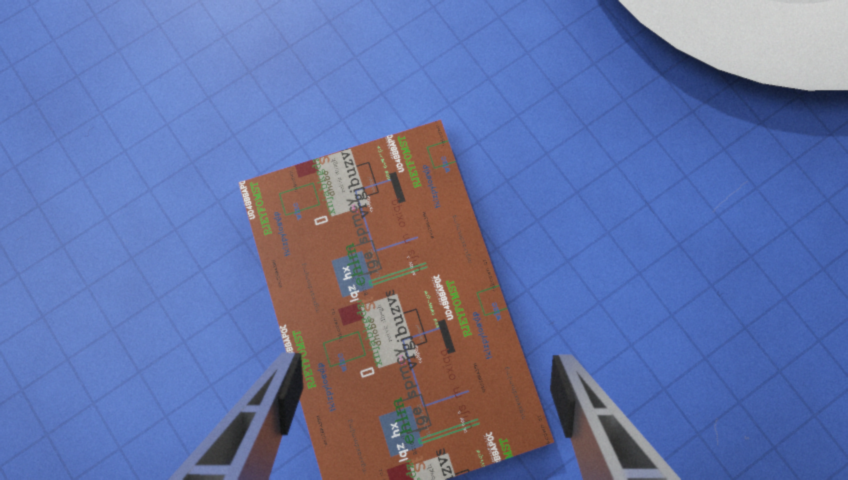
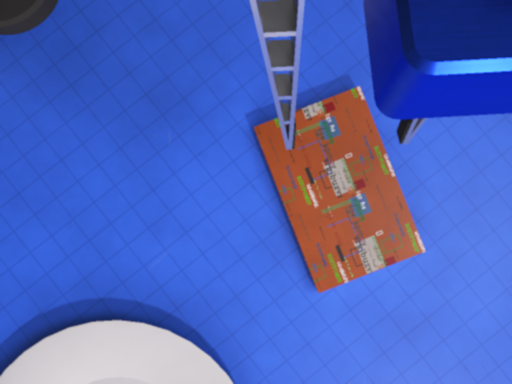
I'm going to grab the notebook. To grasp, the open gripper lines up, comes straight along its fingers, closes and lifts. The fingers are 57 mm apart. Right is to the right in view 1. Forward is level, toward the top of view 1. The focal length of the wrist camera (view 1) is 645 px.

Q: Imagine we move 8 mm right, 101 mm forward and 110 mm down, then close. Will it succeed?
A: No.

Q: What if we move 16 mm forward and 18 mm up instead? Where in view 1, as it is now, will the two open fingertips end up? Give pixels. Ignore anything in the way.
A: [288, 290] and [564, 292]

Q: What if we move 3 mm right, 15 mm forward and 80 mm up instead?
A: [201, 237] and [707, 241]

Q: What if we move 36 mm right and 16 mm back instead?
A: [458, 440] and [712, 442]

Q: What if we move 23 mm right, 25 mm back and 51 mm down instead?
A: [408, 453] and [598, 455]

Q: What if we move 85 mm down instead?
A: [347, 368] and [506, 369]

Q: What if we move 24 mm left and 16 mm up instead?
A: [169, 371] and [447, 373]

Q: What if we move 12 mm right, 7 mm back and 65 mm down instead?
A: [377, 391] and [551, 393]
